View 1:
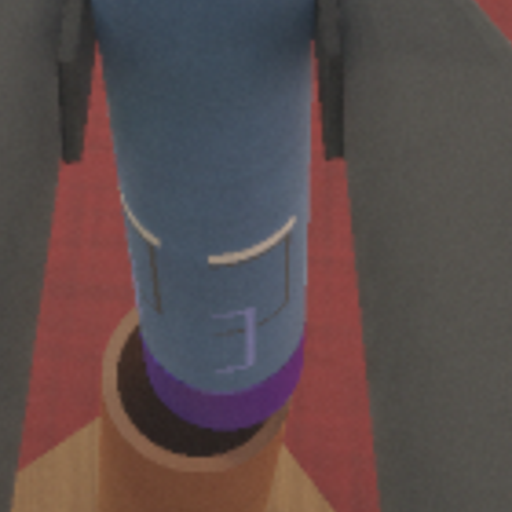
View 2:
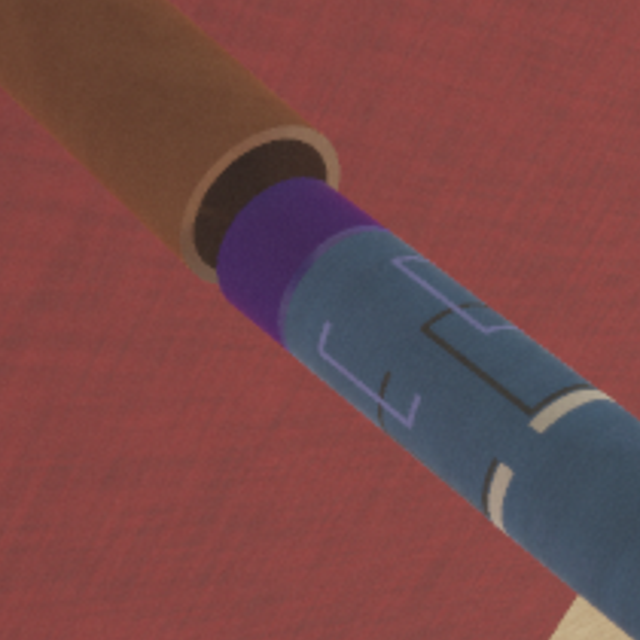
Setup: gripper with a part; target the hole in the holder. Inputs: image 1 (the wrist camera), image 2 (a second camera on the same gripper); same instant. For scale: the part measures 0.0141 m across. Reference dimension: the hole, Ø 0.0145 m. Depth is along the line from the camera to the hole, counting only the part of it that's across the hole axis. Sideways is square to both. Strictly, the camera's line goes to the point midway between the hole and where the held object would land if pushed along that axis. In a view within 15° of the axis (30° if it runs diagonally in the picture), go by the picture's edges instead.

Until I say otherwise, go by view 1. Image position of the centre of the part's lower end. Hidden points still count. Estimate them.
(224, 354)

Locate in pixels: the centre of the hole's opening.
(197, 376)

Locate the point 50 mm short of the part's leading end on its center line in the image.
(209, 93)

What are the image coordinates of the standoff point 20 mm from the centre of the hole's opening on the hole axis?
(209, 283)

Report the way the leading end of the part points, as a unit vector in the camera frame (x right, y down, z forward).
[0.05, 0.58, 0.81]

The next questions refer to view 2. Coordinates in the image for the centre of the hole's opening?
(262, 207)

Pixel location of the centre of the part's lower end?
(276, 241)

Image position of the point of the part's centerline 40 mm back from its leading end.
(575, 479)

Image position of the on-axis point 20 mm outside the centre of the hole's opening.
(401, 335)

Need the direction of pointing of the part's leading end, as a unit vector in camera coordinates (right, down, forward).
[-0.73, -0.55, 0.41]

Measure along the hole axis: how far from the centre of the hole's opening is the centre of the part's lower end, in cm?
0.20 cm

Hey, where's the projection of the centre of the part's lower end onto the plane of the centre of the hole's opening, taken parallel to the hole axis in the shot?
(263, 229)

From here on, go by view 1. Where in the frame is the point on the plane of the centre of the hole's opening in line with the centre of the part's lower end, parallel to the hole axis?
(223, 363)

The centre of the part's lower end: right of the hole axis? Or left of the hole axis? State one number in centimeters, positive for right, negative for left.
+0.21

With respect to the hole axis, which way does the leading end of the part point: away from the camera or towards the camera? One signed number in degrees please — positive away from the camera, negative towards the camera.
+2

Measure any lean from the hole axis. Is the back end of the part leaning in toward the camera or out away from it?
toward

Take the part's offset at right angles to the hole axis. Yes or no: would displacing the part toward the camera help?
Yes

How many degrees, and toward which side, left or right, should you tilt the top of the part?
4 degrees, right

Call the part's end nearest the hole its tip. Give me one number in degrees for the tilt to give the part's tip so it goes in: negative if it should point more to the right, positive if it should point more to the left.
+4°
